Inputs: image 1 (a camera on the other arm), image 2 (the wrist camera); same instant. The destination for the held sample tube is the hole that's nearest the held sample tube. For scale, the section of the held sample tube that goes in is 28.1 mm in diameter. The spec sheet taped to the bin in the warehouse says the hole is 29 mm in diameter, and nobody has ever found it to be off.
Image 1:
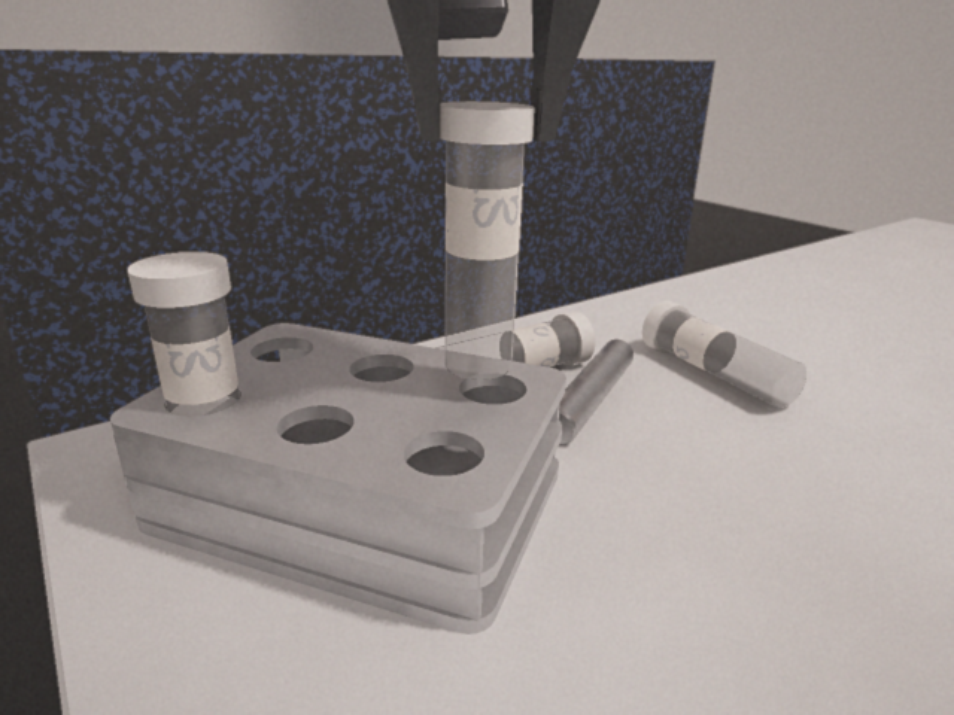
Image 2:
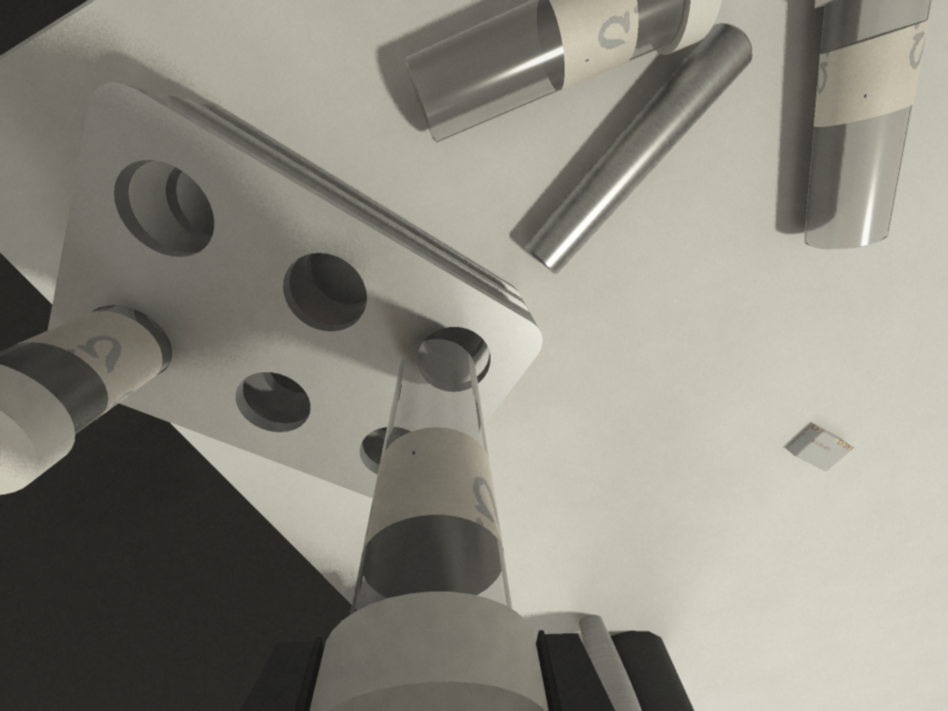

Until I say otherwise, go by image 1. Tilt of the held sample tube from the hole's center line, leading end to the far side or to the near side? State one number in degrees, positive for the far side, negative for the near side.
1
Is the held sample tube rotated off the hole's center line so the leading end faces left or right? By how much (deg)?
Left, 1°
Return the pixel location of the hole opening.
(492, 388)
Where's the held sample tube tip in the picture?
(478, 365)
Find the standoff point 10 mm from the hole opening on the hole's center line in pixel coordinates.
(493, 367)
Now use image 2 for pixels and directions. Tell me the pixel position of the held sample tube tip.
(437, 372)
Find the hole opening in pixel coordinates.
(454, 360)
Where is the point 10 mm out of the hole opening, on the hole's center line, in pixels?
(454, 372)
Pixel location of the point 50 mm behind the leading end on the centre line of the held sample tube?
(435, 470)
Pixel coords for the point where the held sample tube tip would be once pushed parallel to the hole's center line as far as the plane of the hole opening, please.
(438, 359)
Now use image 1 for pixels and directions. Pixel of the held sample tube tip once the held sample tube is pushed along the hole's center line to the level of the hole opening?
(477, 388)
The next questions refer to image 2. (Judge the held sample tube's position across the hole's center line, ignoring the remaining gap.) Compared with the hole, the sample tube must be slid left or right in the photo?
Right
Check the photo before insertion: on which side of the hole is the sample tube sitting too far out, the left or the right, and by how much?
The left, 6.4 mm
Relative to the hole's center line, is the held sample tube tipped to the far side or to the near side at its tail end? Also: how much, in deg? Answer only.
Far side, 1°
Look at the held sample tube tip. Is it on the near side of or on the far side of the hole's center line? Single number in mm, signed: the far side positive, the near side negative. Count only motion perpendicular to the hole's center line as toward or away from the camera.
-0.6
